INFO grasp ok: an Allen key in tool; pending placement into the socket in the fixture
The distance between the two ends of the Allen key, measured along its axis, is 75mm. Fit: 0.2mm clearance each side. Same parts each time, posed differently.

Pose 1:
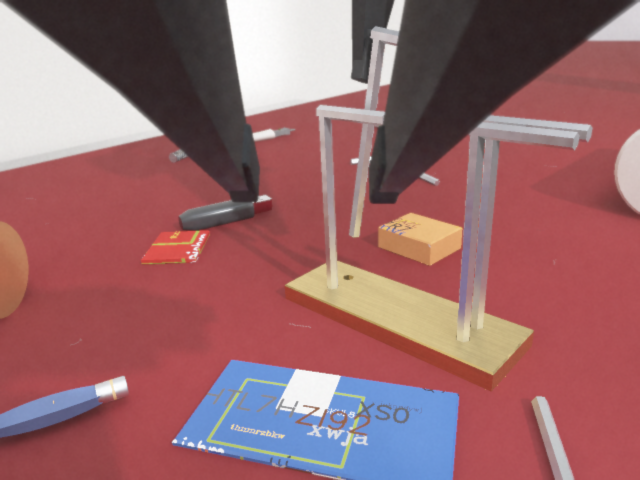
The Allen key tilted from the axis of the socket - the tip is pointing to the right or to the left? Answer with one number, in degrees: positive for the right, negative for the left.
-8
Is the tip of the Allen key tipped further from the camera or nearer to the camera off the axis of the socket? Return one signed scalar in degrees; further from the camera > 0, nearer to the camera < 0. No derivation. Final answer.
6
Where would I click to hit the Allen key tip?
(354, 235)
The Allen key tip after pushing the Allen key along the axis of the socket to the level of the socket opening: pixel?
(355, 279)

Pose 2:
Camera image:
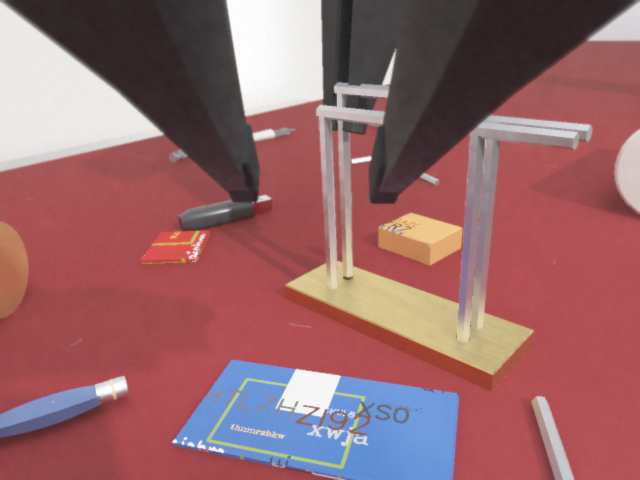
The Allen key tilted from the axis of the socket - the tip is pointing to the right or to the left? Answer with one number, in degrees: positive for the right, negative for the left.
0
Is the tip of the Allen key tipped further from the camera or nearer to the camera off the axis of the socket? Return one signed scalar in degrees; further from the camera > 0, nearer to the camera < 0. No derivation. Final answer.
0
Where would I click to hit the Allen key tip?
(348, 275)
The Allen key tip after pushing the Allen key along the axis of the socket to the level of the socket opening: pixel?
(348, 277)

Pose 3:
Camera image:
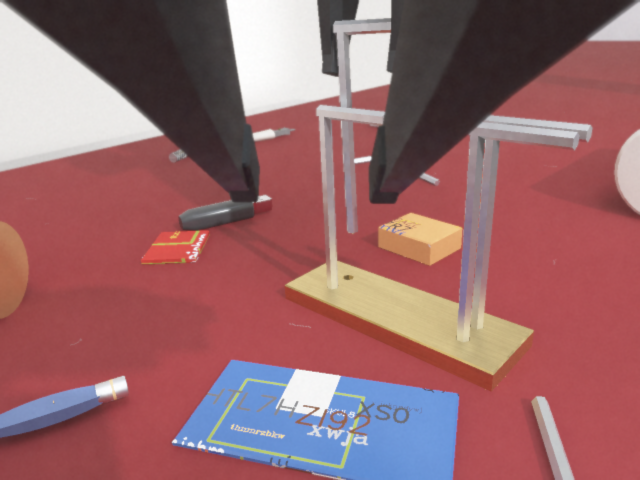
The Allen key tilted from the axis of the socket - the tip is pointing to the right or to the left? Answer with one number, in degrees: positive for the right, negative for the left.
1
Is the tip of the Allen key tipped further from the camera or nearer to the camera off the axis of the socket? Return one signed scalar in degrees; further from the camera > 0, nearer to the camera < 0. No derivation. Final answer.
2
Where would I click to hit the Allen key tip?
(352, 231)
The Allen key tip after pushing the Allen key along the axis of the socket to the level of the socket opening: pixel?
(353, 279)

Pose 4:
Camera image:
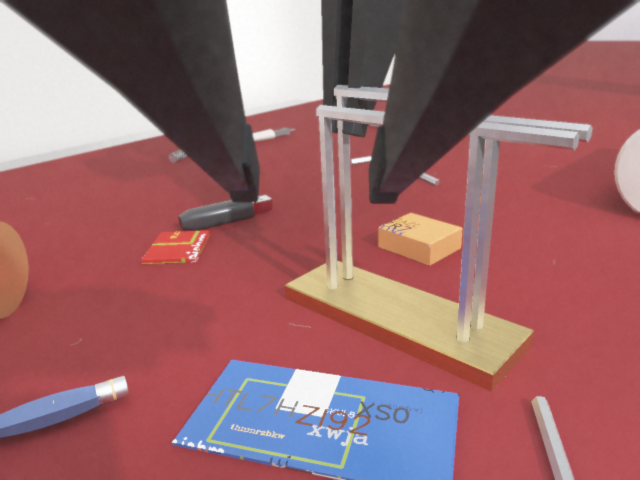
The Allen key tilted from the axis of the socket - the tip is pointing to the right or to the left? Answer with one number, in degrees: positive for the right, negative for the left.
0
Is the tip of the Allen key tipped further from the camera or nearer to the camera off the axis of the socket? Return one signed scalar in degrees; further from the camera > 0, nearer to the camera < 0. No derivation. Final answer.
0
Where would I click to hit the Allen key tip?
(348, 277)
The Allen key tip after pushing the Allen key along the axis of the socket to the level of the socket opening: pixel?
(348, 277)

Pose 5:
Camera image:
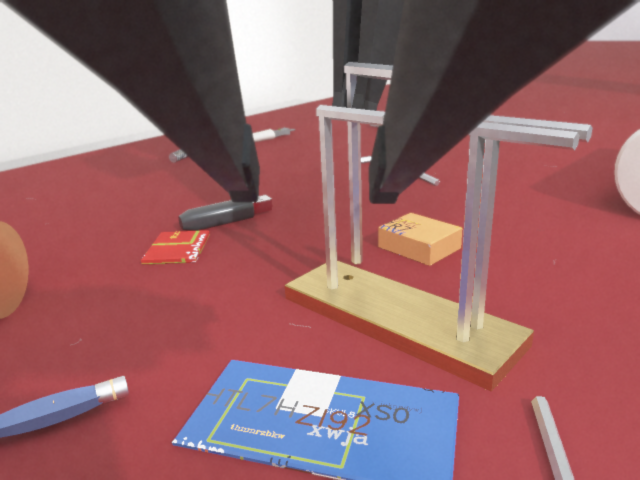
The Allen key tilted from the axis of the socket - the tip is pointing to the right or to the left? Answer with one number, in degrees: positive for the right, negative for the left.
0
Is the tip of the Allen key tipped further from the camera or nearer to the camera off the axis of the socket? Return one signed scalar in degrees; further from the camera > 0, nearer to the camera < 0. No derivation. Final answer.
0
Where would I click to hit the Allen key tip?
(357, 261)
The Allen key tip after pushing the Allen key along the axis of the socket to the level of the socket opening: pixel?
(357, 279)

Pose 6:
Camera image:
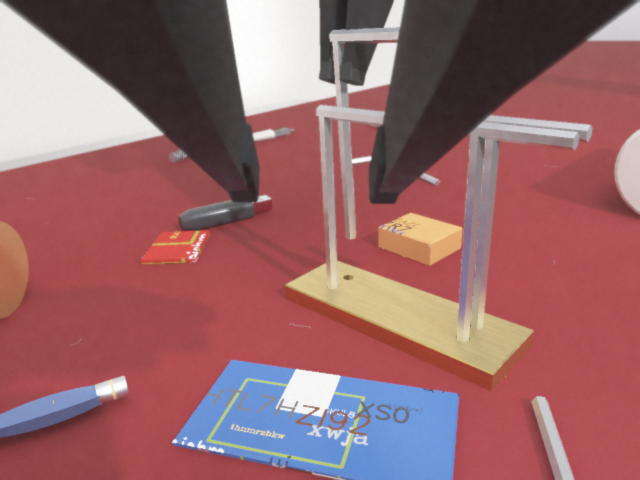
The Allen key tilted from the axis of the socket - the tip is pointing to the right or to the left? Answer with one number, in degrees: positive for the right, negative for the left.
2
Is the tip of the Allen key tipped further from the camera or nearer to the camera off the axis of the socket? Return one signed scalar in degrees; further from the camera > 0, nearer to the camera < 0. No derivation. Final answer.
1
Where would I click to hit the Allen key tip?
(351, 237)
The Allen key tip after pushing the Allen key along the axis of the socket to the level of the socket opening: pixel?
(352, 278)

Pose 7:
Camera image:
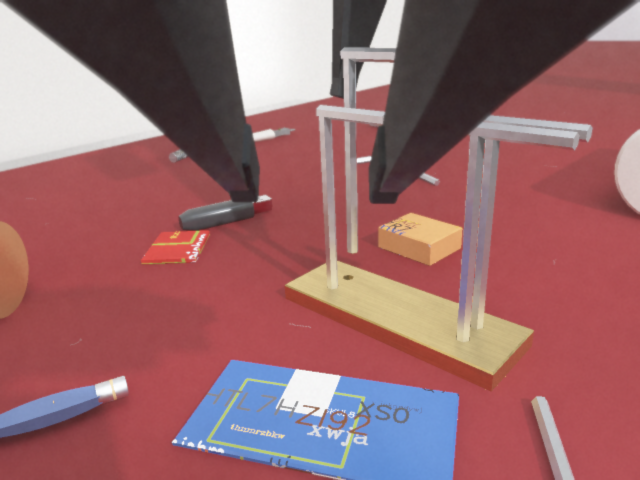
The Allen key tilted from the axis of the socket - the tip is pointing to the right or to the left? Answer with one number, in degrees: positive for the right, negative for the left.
0
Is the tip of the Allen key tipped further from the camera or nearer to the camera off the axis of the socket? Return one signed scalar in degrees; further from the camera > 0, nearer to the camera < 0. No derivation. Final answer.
0
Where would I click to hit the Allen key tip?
(352, 251)
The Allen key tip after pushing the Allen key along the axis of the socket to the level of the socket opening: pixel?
(353, 279)
